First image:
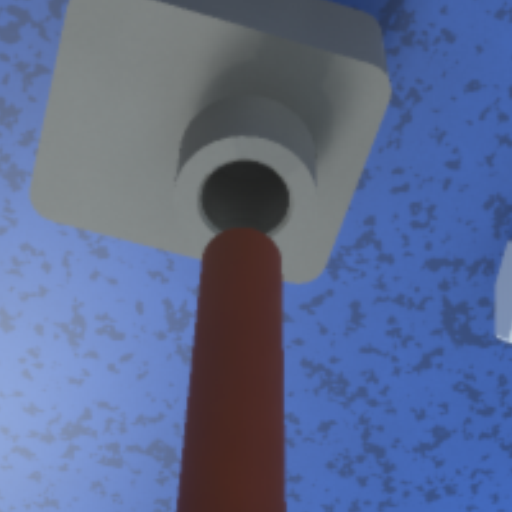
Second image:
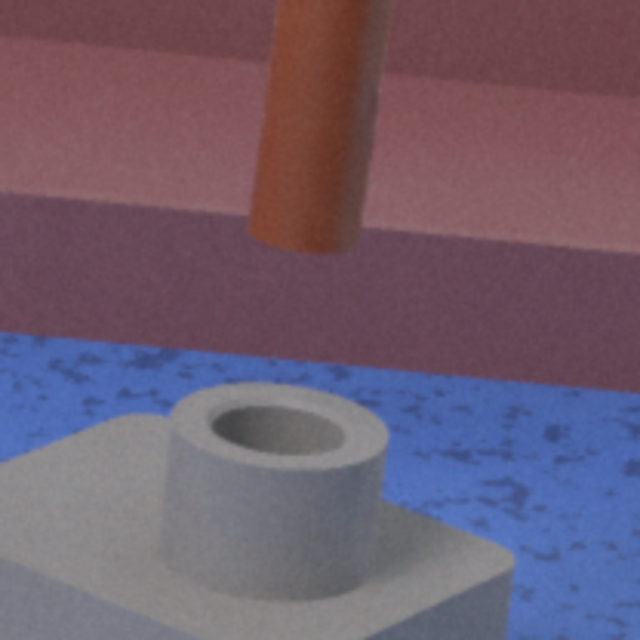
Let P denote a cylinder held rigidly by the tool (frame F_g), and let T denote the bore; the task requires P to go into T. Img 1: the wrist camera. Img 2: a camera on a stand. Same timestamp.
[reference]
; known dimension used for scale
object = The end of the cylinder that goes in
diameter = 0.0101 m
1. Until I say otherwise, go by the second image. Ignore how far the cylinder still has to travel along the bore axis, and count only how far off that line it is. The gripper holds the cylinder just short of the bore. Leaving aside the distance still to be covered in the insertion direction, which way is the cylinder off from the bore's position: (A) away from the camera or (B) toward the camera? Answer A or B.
A
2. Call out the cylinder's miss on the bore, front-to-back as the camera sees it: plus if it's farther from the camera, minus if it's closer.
+1.1 mm
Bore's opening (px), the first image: [245, 201]
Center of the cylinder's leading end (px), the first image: [241, 263]
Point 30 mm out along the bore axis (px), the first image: [239, 327]
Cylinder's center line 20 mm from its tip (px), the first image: [238, 347]
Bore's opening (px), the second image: [279, 425]
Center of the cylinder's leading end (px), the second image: [303, 236]
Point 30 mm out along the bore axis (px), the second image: [312, 111]
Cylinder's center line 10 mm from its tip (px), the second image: [318, 127]
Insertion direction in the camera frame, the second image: [-0.10, 0.88, 0.46]
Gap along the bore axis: 17.9 mm
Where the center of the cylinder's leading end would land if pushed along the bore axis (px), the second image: [284, 421]
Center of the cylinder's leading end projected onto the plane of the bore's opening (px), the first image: [245, 194]
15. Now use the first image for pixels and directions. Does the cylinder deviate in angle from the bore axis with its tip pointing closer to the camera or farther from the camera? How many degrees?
4° farther
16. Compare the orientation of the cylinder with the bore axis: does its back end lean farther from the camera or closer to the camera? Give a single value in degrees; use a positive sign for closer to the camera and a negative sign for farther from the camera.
4
